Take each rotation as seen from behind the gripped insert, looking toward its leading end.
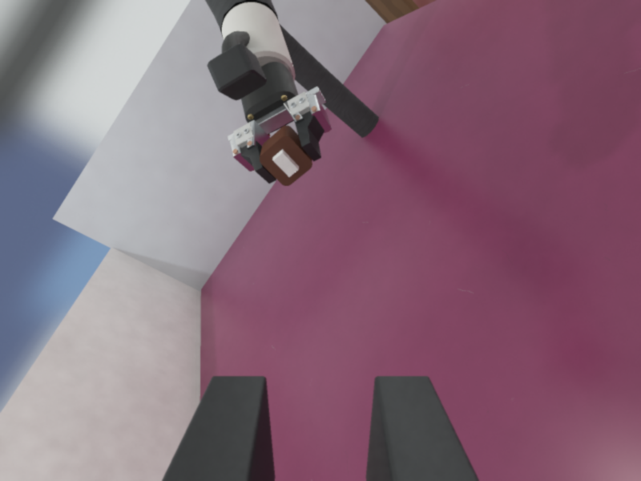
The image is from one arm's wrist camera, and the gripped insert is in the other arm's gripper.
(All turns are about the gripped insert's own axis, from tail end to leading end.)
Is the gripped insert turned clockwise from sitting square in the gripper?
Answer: yes
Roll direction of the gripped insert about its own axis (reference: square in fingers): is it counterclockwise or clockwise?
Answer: clockwise
